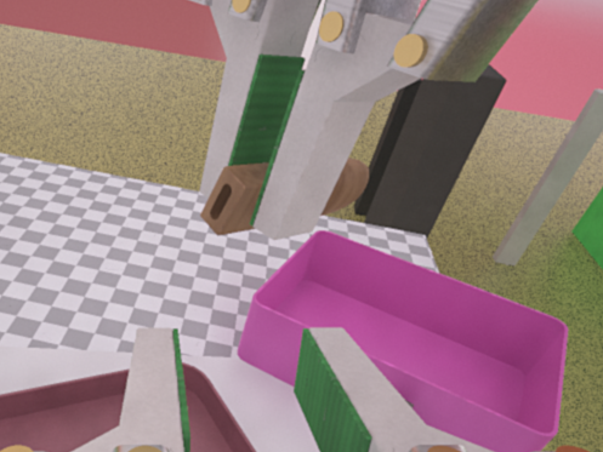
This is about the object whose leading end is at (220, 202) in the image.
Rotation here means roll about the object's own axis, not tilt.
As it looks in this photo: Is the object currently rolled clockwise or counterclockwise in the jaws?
clockwise
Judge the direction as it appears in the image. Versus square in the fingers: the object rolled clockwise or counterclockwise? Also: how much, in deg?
clockwise, 13.8 deg
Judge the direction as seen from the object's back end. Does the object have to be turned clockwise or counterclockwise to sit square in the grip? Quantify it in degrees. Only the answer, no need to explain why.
clockwise, 13.8 deg
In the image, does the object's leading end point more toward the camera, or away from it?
toward
